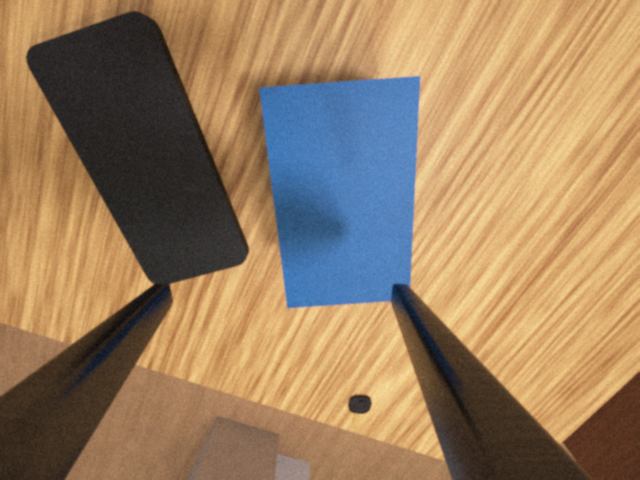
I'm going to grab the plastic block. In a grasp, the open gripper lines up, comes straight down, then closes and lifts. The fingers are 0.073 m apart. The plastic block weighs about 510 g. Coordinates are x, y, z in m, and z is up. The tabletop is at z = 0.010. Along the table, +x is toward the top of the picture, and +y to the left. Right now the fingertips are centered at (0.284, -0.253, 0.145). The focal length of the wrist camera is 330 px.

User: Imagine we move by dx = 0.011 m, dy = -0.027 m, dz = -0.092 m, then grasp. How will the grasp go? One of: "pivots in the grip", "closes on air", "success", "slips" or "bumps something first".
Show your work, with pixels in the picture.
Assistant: Open fingertips: (277, 189) and (404, 190)
Their height above the table: 0.043 m
Way in: clear.
The fingers overlap it by 0.040 m from their tips.
Width at the pads: 0.065 m
Once gripped, the pads press on it about 5° from head-on.
Weight: about 510 g
Center of mass: (338, 186), 0.003 m horizontally from the middle of where it's gripped
The pads can hold that.
Answer: success

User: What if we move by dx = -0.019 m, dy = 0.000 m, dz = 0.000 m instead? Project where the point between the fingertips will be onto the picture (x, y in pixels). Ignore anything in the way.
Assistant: (284, 338)

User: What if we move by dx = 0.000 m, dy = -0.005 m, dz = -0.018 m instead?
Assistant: (299, 268)
